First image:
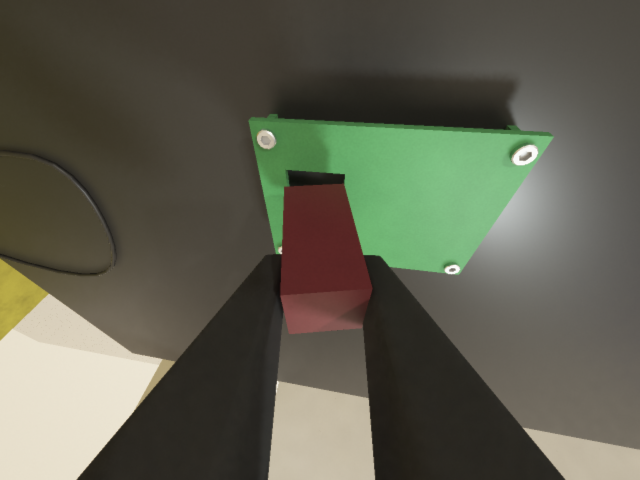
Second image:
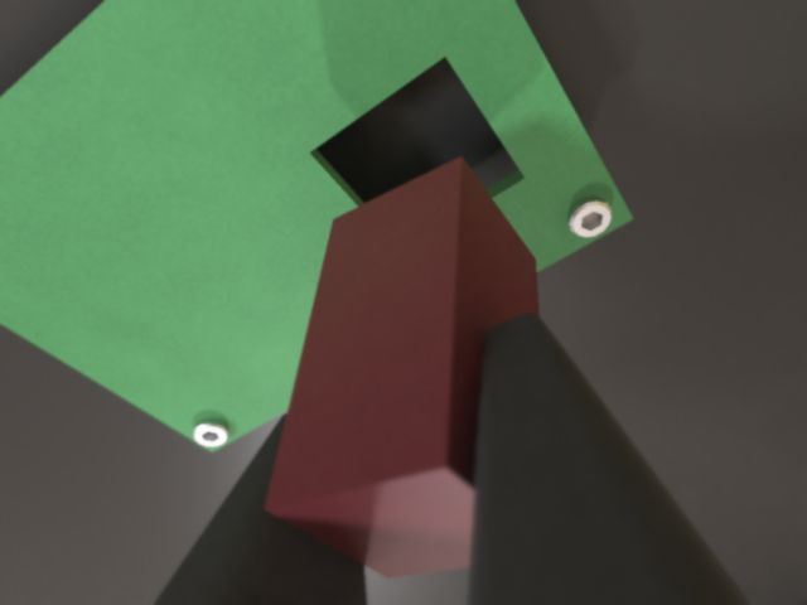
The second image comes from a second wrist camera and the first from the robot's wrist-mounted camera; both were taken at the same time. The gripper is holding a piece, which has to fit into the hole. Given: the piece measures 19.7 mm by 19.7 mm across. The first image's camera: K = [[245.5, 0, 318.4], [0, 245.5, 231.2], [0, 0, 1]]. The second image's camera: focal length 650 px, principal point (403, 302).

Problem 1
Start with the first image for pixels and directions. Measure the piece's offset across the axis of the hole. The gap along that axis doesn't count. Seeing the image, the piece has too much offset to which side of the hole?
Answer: The right
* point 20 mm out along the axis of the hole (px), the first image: (306, 231)
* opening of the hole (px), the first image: (315, 196)
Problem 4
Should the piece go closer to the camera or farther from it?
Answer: Farther
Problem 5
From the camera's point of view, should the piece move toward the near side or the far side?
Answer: Toward the far side.
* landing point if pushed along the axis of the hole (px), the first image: (319, 188)
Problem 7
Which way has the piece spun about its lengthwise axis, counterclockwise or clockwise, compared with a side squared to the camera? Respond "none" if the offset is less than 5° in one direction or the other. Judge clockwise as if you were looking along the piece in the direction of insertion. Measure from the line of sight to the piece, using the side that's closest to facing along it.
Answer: none
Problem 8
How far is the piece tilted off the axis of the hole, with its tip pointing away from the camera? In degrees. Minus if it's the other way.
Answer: +3
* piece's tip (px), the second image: (435, 239)
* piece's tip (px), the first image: (314, 208)
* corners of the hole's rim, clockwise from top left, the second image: (309, 152), (445, 56), (525, 178), (401, 253)
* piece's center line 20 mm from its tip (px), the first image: (319, 251)
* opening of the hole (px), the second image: (420, 165)
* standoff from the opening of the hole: 12.1 mm
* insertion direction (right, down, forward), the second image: [-0.09, -0.66, 0.75]
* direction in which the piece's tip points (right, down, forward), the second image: [0.09, -0.75, 0.65]
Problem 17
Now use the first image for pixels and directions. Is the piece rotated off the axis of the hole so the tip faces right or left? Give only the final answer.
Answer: left
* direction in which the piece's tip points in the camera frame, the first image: [-0.08, -0.70, 0.71]
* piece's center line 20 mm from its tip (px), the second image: (425, 360)
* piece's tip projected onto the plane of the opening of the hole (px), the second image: (425, 191)
